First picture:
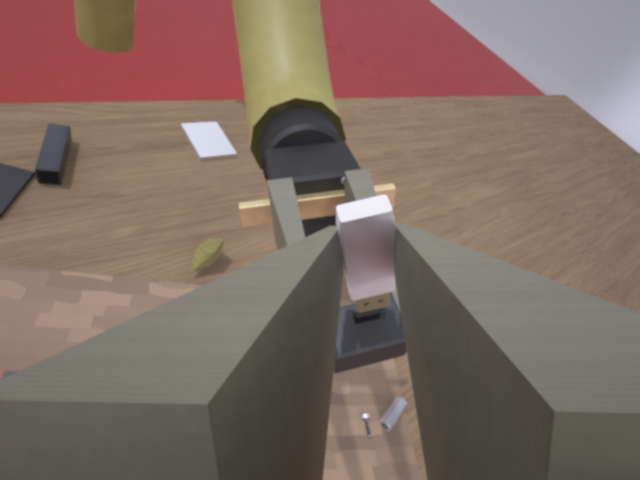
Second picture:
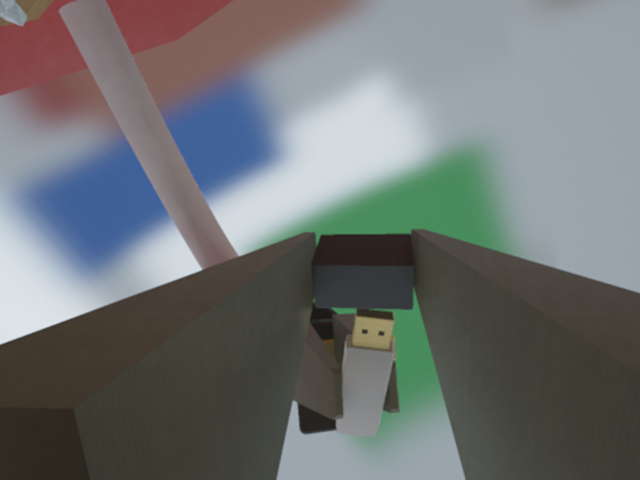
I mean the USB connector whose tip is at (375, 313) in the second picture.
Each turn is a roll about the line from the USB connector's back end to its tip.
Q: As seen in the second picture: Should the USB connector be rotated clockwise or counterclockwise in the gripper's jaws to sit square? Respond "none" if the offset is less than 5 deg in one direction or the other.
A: Counterclockwise
